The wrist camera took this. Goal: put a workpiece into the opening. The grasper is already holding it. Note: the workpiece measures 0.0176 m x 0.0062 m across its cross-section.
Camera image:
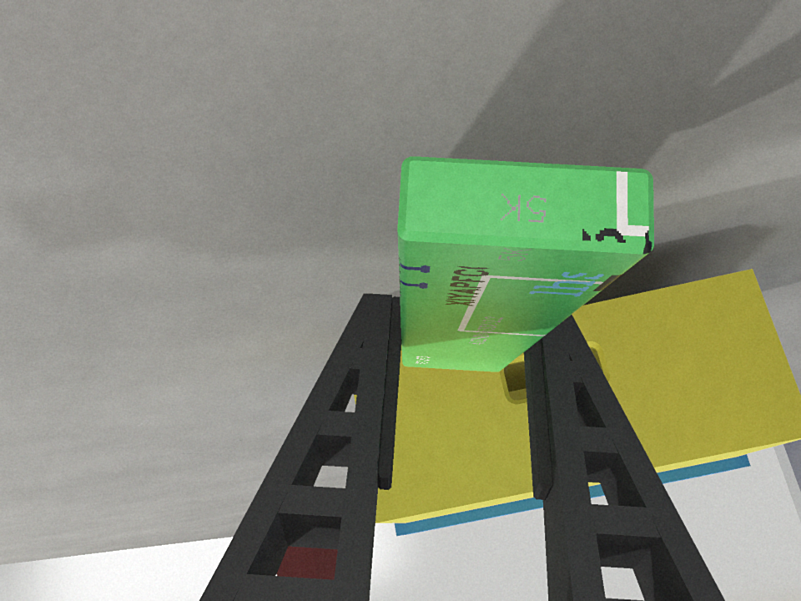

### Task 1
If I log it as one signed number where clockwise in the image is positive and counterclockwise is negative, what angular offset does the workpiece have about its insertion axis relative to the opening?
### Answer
15°
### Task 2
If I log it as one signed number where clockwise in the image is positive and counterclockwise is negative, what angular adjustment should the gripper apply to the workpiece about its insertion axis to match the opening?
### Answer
-15°
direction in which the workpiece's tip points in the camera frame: [0.01, 0.21, 0.98]
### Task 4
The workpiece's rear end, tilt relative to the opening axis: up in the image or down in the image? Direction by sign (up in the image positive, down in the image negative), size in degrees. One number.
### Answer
-6
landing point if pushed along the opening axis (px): [457, 370]
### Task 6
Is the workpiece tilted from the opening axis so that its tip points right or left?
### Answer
left
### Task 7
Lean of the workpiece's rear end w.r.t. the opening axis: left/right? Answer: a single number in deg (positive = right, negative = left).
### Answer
7
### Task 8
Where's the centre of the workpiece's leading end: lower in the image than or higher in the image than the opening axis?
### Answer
higher
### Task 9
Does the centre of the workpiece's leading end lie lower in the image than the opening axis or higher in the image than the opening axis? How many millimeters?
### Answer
1.0 mm higher
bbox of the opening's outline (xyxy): [502, 344, 606, 401]
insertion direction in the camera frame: [0.13, 0.30, 0.94]
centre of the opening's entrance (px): [553, 372]
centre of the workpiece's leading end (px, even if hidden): [452, 352]
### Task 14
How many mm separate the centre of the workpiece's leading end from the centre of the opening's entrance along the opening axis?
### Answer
Can't tell exactly when looking along the axis: about 5 to 20 mm. A look from the side would settle it.
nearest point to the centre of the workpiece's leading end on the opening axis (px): [560, 354]
